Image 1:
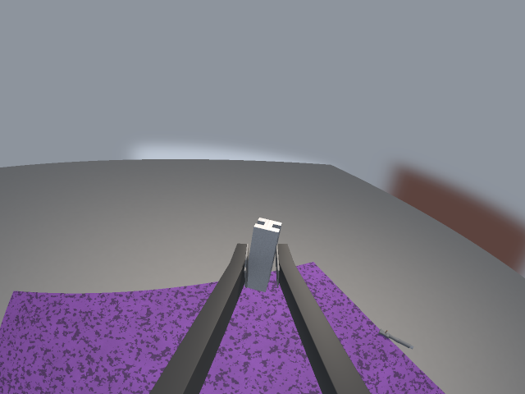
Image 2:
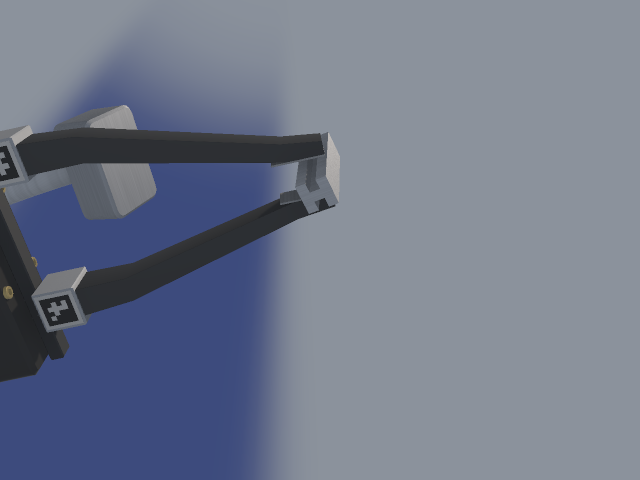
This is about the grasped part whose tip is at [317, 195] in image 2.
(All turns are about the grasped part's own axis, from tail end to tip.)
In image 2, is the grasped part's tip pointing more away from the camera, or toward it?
Toward

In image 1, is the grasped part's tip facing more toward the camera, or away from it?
Away

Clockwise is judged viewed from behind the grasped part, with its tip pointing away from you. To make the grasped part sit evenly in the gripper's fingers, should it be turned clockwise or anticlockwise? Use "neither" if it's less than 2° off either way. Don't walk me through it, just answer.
Anticlockwise
